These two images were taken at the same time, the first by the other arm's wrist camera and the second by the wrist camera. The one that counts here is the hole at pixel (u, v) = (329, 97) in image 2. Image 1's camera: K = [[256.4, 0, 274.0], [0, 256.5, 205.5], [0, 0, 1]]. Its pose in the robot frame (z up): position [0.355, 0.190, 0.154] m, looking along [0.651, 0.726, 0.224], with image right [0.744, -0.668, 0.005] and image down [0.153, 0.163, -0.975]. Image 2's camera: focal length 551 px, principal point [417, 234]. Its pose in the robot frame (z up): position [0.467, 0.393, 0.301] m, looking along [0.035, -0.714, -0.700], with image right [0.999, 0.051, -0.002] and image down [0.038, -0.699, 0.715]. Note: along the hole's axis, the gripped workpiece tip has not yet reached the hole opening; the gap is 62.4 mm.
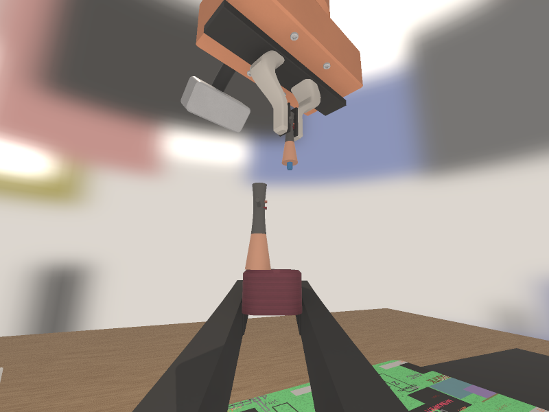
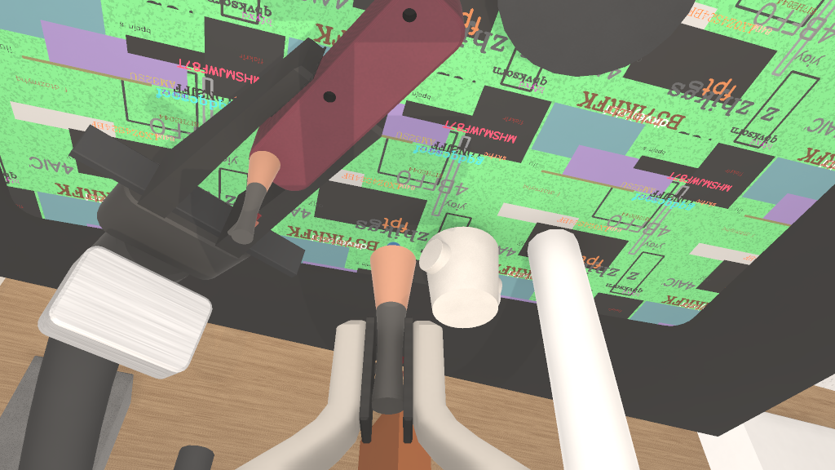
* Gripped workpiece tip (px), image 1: [289, 169]
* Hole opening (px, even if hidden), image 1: [261, 269]
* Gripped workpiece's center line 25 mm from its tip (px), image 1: [289, 134]
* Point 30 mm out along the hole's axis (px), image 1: [262, 214]
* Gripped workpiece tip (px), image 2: [393, 246]
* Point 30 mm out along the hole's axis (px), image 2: [317, 155]
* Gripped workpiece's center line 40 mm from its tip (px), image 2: [388, 405]
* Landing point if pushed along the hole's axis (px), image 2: [398, 102]
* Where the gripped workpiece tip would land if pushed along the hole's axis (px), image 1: [290, 269]
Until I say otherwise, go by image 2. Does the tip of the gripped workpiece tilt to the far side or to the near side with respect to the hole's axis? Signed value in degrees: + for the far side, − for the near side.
0
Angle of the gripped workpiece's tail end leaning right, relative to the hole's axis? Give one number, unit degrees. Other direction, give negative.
0
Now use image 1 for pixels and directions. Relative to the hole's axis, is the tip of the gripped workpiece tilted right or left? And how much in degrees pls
0 degrees
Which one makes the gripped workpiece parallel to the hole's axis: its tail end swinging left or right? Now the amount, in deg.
0 degrees
